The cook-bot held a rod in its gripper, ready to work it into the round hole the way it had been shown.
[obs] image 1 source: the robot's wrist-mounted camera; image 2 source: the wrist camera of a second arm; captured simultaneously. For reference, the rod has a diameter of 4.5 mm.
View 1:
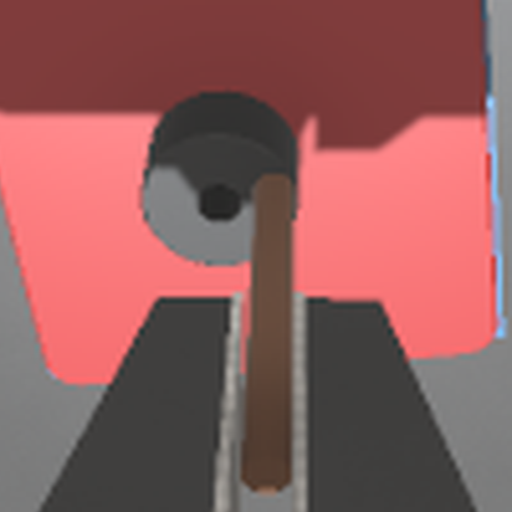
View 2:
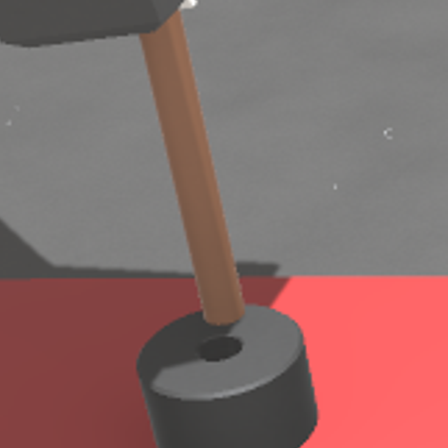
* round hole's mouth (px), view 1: [219, 204]
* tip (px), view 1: [274, 190]
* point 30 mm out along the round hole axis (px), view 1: [204, 373]
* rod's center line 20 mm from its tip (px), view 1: [271, 296]
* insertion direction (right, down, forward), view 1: [0.03, -0.42, 0.91]
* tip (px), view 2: [224, 313]
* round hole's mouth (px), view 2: [219, 347]
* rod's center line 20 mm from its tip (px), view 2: [188, 151]
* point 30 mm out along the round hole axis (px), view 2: [160, 90]
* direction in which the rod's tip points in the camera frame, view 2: [0.10, 0.82, 0.57]
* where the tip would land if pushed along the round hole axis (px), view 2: [225, 314]
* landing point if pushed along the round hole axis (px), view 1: [274, 189]

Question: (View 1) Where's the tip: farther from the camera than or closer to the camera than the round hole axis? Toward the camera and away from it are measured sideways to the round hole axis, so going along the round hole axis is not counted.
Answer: closer

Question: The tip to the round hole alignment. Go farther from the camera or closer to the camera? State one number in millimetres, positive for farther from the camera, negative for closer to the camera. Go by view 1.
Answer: 2

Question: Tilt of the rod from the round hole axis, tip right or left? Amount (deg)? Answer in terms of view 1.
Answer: 0.0°

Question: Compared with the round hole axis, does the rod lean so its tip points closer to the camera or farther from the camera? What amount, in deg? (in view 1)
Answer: 0.0°

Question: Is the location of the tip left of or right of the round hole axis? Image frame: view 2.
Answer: right

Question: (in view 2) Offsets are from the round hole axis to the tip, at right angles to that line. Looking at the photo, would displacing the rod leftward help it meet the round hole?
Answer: Yes
